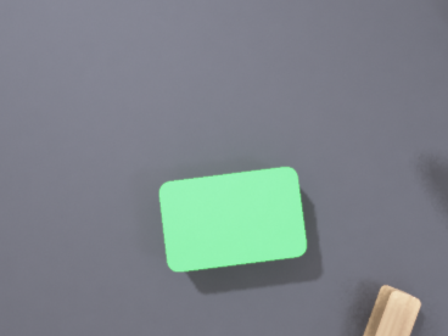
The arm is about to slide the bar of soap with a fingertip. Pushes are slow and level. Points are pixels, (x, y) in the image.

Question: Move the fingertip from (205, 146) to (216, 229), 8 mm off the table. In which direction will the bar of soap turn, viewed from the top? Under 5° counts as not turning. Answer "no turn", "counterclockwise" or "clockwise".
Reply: counterclockwise

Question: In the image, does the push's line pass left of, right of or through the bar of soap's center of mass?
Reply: Left of it

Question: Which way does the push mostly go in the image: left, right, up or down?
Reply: down
